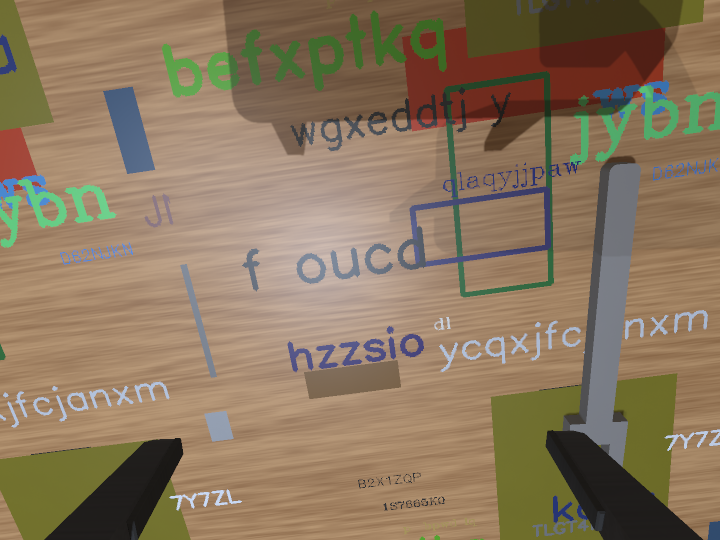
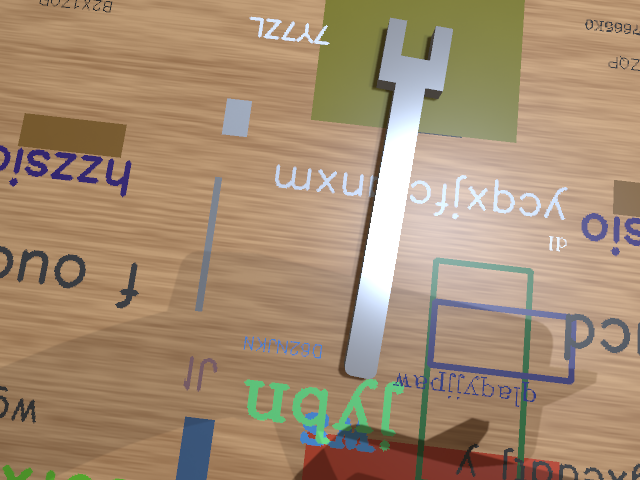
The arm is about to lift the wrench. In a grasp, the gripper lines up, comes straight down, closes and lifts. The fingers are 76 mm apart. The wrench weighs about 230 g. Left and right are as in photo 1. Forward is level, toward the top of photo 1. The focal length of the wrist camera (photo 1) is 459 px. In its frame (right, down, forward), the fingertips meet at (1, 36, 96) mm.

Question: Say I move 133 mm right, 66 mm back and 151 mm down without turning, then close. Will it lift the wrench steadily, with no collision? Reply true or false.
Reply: true

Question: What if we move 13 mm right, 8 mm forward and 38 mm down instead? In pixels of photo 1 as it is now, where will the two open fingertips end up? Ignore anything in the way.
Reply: (273, 331) and (542, 325)

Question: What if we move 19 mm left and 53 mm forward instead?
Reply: (36, 189) and (472, 179)

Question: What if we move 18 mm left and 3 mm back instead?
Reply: (99, 456) and (460, 448)

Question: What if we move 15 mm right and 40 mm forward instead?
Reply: (237, 260) and (652, 251)

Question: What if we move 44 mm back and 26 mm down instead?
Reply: (232, 512) and (492, 507)
